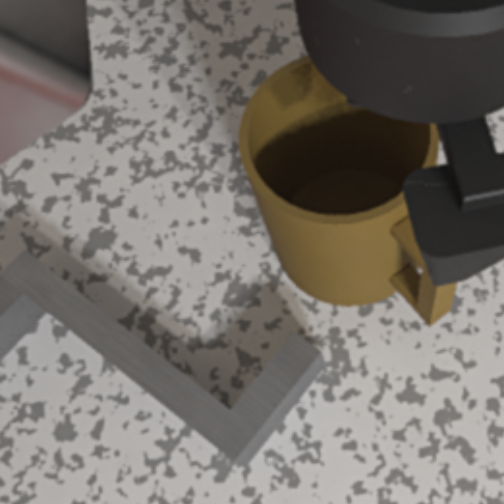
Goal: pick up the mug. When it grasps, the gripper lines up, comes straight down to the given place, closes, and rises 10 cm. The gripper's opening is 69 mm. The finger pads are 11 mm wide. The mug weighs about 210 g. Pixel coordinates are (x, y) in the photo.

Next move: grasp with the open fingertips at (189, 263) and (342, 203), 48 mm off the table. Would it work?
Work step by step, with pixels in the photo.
Way in: clear.
The fingers overlap it by 43 mm from their tips.
Width at the pads: 6 mm
Once gripped, the pads press on it head-on.
Weight: about 210 g
Center of mass: (355, 207), 37 mm horizontally from the middle of where it's gripped
The pads can hold that.
Answer: Yes.
